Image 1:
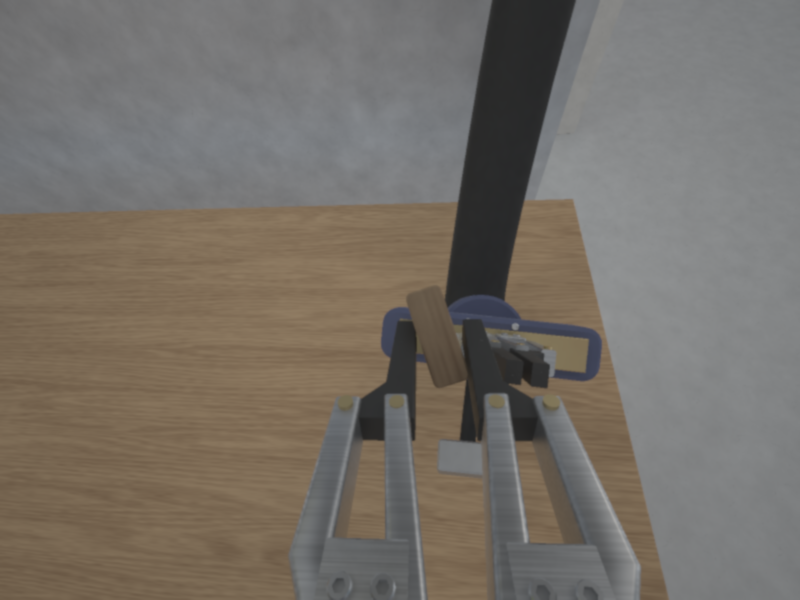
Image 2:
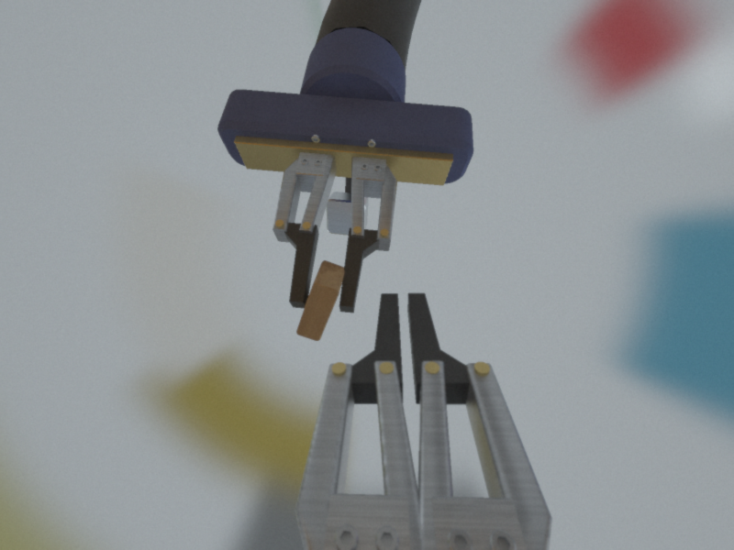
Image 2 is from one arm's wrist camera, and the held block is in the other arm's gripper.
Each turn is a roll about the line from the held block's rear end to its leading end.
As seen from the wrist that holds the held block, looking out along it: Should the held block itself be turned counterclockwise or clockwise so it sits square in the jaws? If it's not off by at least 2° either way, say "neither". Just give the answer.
Clockwise
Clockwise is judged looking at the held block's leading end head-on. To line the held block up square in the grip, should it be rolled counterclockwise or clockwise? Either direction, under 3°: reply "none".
Counterclockwise
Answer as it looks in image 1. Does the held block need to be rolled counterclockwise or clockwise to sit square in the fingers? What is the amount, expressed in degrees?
Clockwise, 17.0°
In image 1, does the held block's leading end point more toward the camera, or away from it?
Away
